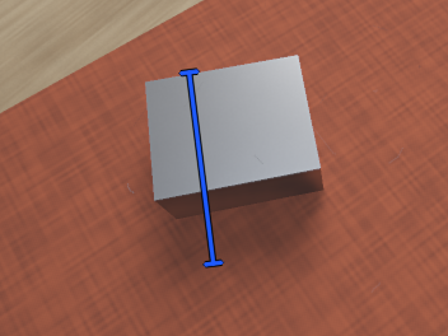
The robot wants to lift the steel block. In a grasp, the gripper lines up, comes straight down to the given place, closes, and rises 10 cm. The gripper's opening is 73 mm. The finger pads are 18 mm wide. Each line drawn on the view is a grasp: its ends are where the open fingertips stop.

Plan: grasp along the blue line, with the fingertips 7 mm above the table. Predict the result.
It's held firmly, and lifts cleanly.
